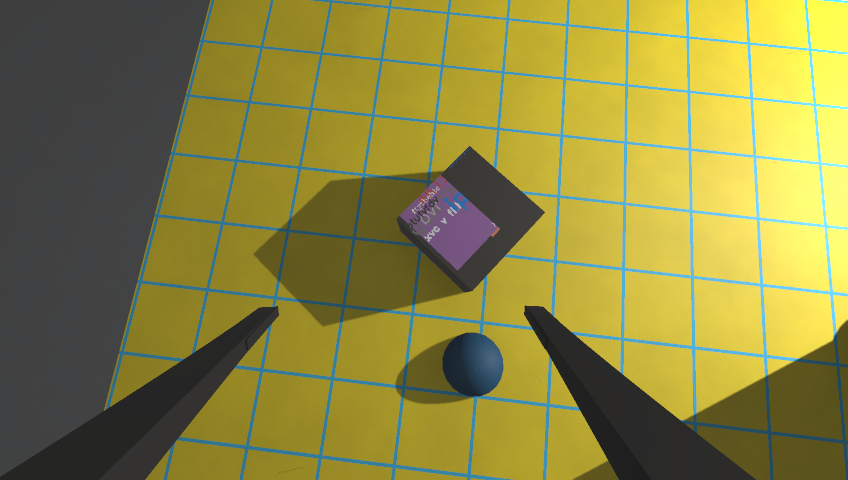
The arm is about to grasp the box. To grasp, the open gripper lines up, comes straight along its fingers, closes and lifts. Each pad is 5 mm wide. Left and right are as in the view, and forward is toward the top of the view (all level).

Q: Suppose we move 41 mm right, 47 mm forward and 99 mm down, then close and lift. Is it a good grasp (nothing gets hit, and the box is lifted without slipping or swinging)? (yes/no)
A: no

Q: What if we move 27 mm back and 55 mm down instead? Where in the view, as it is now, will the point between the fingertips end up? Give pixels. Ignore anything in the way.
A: (407, 355)

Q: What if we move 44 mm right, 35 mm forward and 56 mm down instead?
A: (479, 250)
